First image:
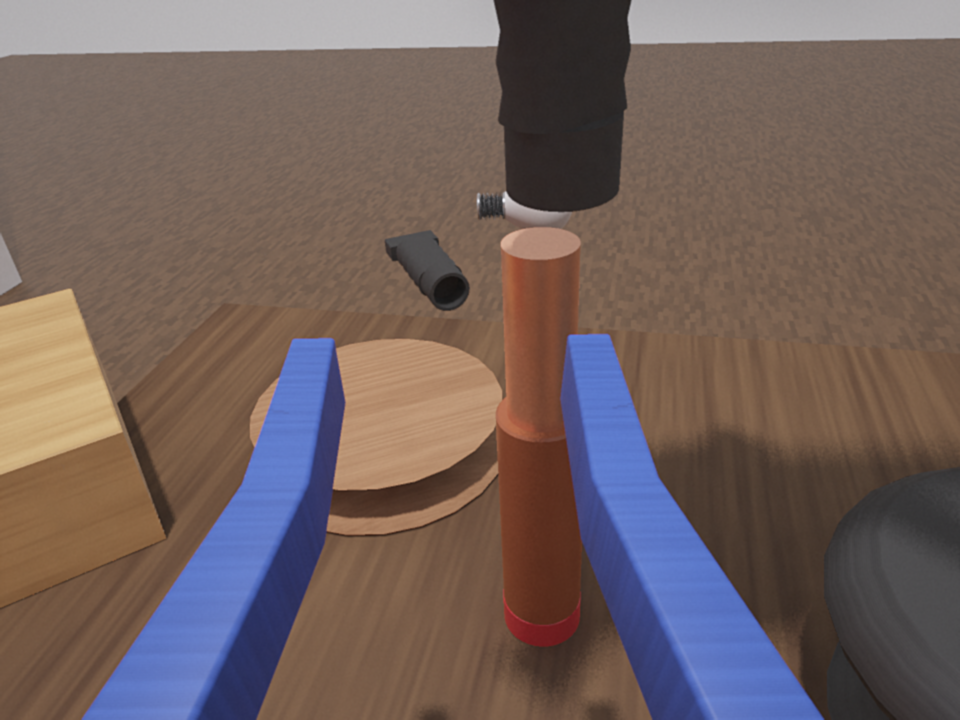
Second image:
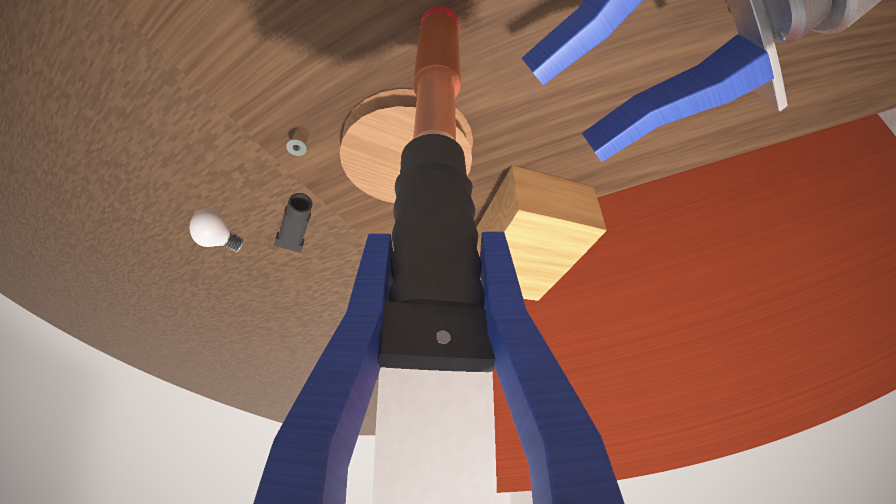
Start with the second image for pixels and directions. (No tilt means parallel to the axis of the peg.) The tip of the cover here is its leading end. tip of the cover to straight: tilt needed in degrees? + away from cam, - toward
-2°
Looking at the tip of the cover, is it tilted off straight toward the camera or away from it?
Away
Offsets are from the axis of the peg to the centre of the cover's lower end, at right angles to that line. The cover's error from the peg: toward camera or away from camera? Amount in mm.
Toward camera, 5.3 mm.
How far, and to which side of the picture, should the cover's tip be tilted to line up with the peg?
2° to the right
